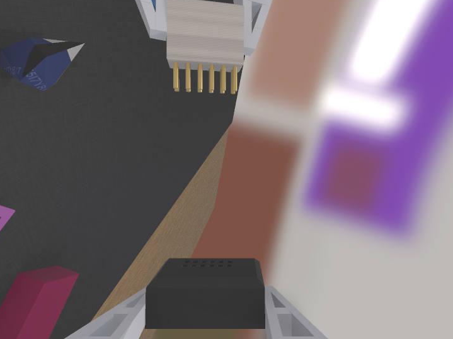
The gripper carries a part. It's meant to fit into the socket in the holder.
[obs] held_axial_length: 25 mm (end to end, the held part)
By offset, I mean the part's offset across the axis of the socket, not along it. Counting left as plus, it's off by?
1.0 mm

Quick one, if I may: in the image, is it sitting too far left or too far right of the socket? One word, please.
left

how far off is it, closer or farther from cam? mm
closer, 25.6 mm

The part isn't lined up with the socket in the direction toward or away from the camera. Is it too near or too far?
Too near

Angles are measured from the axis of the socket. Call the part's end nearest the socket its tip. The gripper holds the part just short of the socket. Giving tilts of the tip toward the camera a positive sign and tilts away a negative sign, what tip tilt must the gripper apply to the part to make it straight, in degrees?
+4°

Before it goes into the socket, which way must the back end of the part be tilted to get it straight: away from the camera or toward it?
The back end must be tilted 4° away from the camera.
